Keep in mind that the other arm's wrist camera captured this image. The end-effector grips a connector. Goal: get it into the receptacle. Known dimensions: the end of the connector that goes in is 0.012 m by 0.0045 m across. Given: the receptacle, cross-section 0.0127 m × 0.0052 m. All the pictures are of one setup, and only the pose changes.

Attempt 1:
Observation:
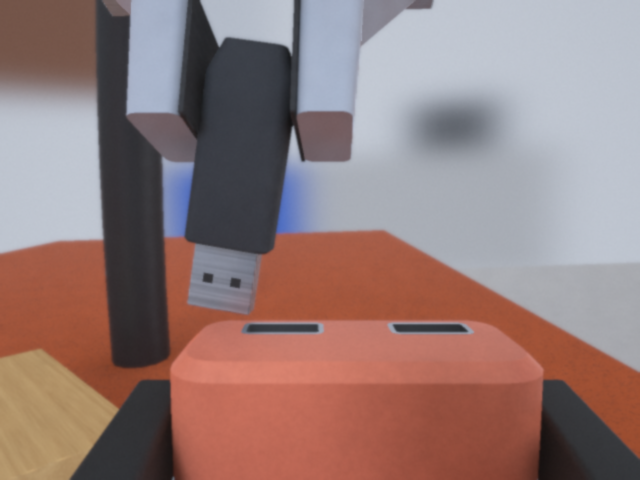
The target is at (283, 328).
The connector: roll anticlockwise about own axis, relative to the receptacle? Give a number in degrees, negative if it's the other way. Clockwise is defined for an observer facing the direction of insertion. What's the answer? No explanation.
-5.8
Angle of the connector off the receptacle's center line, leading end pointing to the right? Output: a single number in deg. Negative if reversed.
-9.0
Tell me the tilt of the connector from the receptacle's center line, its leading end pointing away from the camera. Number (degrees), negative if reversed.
1.2
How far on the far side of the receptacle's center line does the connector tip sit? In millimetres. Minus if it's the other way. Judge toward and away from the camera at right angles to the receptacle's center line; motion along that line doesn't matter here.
8
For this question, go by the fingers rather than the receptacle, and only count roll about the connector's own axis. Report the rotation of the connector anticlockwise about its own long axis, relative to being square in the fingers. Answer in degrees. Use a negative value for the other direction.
-2.2
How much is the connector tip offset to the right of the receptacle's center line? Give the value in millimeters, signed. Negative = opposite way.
-11
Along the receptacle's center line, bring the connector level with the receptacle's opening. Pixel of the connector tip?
(221, 318)

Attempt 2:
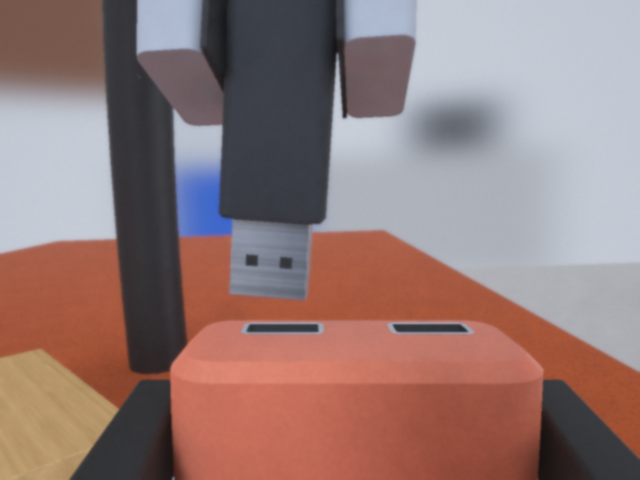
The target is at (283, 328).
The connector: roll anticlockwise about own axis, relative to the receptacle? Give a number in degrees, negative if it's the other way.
-4.8
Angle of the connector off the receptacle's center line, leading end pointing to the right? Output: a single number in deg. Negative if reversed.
-3.6
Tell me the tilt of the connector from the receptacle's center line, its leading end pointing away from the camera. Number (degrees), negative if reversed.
0.4
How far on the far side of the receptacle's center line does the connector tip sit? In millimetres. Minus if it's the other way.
-9
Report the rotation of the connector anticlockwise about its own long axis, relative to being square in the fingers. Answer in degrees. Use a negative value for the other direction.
0.0
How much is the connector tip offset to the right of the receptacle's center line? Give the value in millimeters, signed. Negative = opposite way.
-2
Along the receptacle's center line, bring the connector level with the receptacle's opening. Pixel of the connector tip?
(269, 344)

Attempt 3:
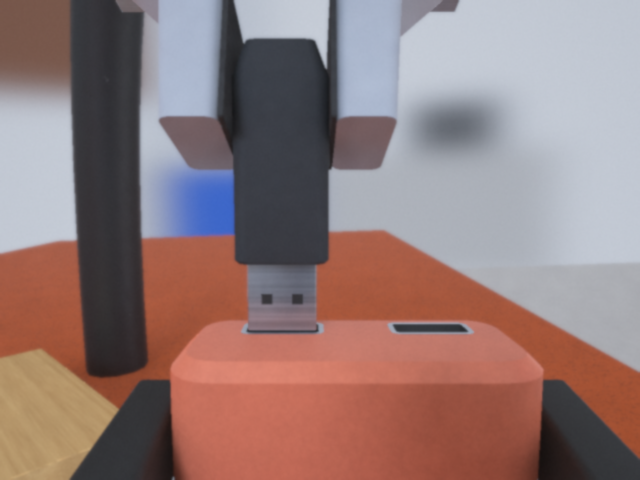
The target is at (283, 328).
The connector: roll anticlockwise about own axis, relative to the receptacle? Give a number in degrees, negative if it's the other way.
0.0
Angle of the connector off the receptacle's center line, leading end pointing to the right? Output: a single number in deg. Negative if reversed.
0.0
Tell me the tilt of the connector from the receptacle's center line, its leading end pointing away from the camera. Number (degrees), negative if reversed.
0.0
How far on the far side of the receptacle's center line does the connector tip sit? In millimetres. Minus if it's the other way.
0
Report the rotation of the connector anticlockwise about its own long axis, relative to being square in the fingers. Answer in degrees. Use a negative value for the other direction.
0.0
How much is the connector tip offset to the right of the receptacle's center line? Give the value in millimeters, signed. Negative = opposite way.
0
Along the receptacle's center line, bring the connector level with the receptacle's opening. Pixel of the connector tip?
(283, 328)

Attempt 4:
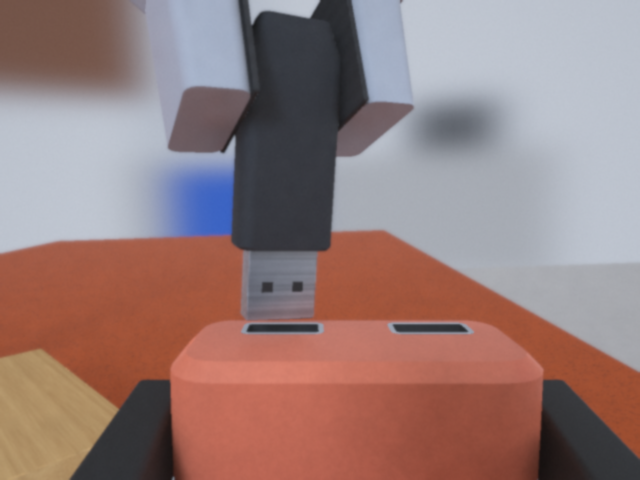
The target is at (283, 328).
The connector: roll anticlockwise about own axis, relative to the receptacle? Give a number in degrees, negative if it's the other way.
20.7
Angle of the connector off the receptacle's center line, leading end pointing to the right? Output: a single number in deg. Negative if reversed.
-3.3
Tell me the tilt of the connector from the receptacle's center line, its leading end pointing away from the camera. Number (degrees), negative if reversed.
0.5
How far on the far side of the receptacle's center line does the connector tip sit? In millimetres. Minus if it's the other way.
-3
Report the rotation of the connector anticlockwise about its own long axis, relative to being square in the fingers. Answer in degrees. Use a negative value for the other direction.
-3.6
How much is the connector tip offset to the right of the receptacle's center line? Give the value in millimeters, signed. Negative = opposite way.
-1
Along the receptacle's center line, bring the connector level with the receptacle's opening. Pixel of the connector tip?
(277, 332)

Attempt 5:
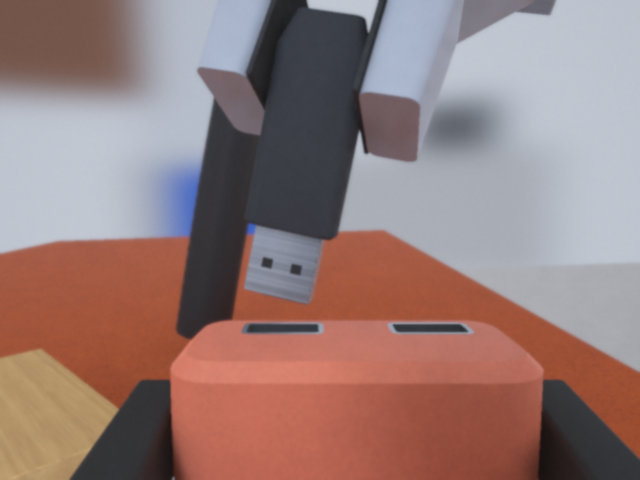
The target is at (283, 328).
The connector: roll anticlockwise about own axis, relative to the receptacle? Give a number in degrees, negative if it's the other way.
-10.2
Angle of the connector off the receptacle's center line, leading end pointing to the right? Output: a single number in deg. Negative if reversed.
-11.4
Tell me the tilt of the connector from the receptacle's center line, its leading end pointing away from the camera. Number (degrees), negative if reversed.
1.0
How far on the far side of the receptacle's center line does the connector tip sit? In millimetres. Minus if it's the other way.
2
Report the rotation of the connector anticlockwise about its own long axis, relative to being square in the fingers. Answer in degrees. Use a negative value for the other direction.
5.1
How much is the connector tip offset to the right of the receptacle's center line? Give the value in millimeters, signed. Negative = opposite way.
-1
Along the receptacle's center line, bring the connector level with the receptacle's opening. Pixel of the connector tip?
(278, 325)

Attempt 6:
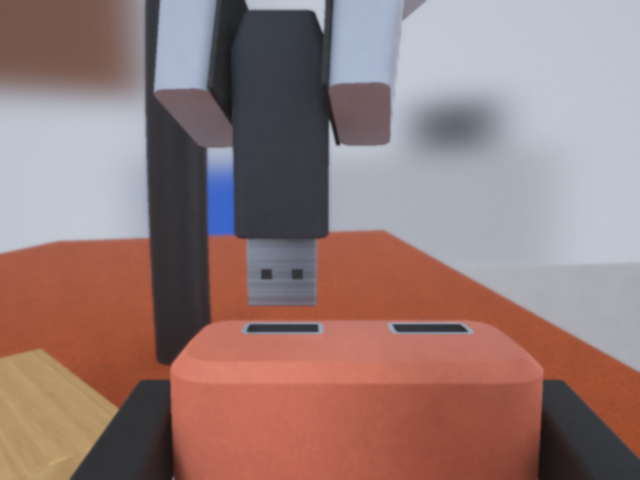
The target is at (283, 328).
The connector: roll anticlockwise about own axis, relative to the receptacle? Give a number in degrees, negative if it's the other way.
0.0
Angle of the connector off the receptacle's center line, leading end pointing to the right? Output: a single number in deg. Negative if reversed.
0.1
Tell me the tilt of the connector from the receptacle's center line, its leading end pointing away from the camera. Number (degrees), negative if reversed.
0.1
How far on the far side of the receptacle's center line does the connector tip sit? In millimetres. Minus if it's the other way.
0
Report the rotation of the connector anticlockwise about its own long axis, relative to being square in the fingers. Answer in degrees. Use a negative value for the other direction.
8.9
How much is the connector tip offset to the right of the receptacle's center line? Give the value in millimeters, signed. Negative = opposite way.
0
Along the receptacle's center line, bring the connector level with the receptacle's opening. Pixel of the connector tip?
(283, 328)

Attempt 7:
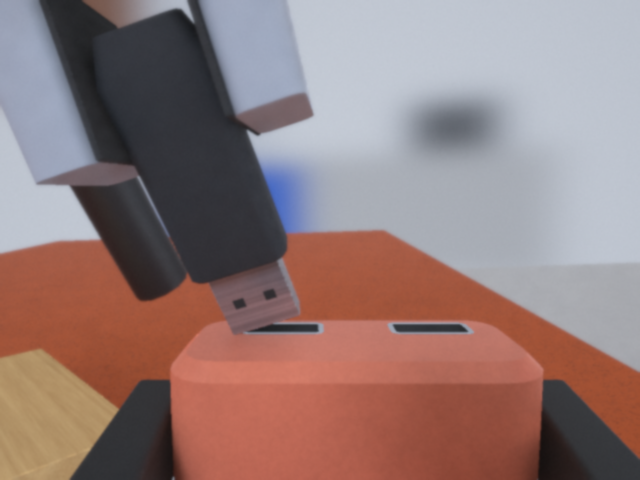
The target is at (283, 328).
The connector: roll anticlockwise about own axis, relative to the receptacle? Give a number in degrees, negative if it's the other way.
0.0
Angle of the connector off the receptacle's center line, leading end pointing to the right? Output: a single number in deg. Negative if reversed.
19.4
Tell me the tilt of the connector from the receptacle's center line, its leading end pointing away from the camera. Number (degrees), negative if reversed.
18.0
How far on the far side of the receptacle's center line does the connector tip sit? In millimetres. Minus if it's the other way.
-3
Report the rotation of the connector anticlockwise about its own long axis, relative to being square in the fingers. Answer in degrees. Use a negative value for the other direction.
0.0
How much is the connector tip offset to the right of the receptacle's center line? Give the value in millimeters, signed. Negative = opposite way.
-3
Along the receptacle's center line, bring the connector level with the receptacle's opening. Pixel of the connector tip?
(267, 333)

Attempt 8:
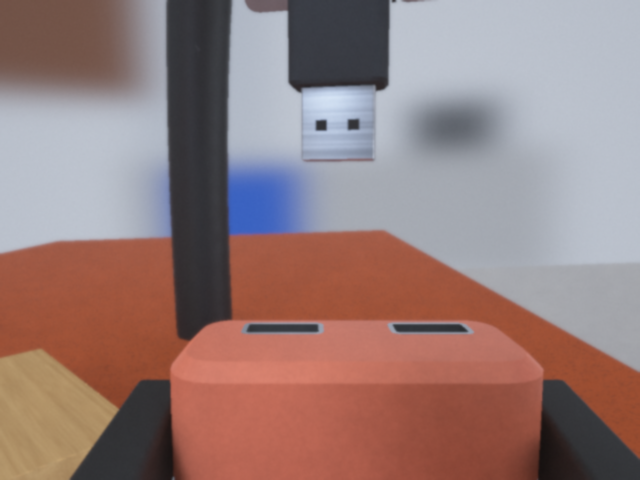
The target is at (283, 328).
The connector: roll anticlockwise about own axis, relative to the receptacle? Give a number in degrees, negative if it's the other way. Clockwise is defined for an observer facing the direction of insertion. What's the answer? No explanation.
-10.5
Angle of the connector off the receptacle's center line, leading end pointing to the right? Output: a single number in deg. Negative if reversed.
0.1
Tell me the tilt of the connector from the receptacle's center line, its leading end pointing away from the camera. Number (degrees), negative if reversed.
0.0
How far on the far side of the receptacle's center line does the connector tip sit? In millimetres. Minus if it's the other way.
-2
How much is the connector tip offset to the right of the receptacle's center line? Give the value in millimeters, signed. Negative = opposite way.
10
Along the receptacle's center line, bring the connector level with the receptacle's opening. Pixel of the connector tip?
(338, 332)
